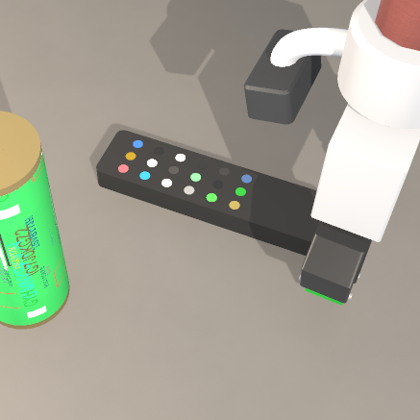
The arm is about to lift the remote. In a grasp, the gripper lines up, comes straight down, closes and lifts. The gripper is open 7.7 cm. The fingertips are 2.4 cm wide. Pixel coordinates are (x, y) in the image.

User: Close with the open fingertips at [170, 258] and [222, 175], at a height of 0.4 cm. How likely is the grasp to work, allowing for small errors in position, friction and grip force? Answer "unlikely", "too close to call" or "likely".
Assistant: unlikely
